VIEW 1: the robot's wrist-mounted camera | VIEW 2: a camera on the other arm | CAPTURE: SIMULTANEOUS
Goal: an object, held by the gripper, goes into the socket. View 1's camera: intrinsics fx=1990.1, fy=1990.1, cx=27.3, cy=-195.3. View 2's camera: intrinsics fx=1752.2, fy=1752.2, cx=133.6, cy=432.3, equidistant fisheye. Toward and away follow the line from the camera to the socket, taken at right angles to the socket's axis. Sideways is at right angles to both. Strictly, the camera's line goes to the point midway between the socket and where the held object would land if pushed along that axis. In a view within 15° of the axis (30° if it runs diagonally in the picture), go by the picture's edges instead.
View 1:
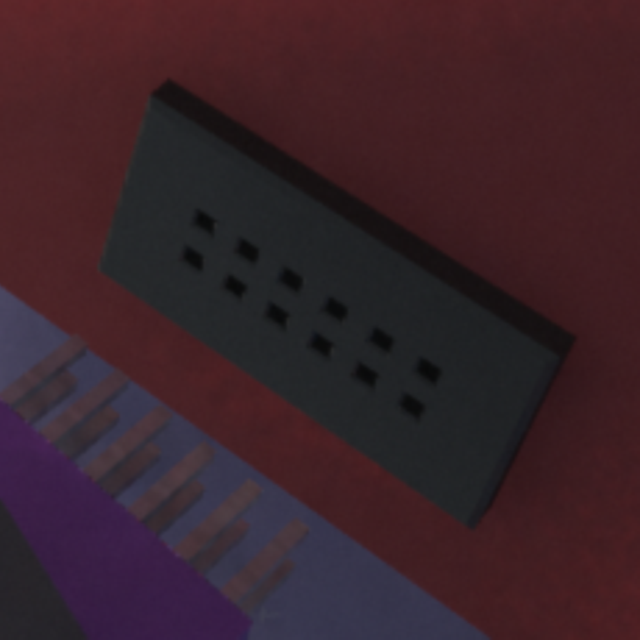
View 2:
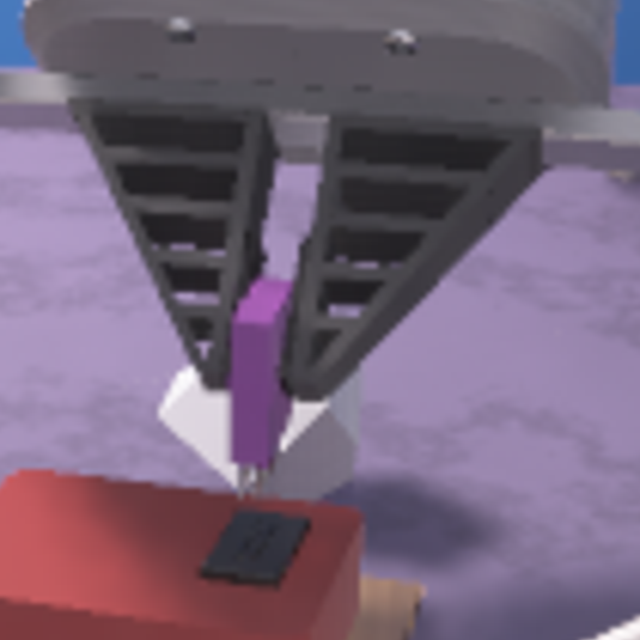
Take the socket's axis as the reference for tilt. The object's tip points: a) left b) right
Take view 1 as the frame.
b

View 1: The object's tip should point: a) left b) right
a

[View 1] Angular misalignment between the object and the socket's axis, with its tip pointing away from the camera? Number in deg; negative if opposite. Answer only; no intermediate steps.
-4

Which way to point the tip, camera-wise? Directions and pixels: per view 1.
Away from the camera.

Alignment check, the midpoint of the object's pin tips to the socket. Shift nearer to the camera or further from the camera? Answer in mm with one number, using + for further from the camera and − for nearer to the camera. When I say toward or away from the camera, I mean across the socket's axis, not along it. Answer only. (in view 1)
-0.1

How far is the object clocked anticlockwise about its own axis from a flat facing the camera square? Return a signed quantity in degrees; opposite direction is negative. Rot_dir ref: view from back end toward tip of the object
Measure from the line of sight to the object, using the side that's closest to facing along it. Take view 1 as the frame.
19

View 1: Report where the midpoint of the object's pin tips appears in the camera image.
[181, 450]

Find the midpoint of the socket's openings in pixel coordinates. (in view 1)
[305, 313]

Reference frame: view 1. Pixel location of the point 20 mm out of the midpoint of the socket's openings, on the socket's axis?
[68, 572]

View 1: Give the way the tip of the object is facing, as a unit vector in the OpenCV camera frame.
[0.67, -0.33, 0.66]

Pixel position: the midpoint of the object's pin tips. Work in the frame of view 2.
[258, 475]

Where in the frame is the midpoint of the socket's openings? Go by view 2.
[256, 540]

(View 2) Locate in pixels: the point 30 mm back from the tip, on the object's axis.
[265, 299]

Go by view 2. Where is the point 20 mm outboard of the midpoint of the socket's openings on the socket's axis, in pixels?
[258, 423]

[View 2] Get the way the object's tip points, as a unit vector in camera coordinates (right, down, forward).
[0.00, 0.88, 0.48]

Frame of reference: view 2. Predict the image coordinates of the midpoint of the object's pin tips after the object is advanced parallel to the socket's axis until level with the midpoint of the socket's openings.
[257, 540]

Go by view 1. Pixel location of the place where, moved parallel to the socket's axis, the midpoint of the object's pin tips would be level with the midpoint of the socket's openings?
[304, 315]
